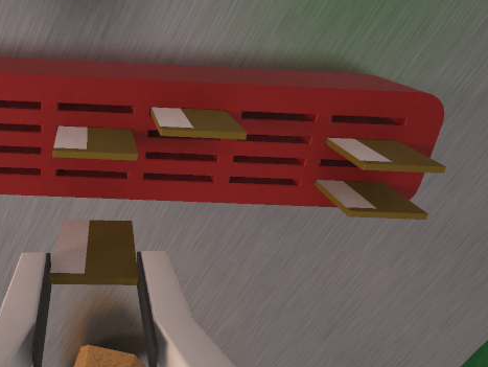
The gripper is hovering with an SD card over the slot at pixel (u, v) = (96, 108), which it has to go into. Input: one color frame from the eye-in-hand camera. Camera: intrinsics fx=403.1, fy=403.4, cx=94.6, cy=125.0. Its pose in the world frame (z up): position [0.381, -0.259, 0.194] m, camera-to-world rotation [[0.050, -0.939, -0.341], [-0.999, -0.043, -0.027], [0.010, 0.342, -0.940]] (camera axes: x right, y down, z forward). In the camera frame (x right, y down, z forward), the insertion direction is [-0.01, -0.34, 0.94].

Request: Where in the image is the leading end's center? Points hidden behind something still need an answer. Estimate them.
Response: (96, 222)
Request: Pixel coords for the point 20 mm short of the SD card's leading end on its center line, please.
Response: (94, 256)
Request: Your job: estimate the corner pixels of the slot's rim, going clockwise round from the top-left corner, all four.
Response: (58, 103), (134, 106), (133, 114), (57, 110)
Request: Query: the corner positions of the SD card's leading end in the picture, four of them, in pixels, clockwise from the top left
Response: (62, 219), (131, 220), (131, 225), (62, 225)
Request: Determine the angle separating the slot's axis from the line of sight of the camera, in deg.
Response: 18
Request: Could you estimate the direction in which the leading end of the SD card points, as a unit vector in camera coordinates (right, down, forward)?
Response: [0.03, -0.26, 0.96]
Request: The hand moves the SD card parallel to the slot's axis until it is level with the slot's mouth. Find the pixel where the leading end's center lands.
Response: (96, 216)
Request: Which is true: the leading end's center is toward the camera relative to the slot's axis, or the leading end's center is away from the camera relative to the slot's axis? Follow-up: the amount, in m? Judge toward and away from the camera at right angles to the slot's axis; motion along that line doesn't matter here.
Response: 0.0398 m away
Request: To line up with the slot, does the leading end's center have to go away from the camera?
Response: No
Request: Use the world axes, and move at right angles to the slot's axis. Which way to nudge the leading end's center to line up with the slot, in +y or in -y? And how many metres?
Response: 0.0023 m +y
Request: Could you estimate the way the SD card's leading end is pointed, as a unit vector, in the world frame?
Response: [-0.08, -0.05, -1.00]
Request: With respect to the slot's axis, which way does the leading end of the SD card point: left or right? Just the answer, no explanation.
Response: Right
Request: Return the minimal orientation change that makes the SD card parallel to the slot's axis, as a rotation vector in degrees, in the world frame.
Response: [3, -5, 0]
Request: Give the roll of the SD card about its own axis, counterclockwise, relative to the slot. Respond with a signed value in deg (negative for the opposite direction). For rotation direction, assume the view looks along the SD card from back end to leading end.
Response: 3
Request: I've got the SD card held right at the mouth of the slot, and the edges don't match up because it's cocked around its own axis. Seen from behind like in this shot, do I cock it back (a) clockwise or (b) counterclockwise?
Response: a
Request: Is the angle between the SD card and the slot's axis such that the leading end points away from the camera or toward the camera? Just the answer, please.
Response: Away
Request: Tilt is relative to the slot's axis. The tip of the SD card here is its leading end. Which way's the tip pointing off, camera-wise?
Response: Away from the camera.
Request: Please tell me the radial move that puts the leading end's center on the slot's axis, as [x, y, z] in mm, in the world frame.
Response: [39.7, 2.3, 0.0]
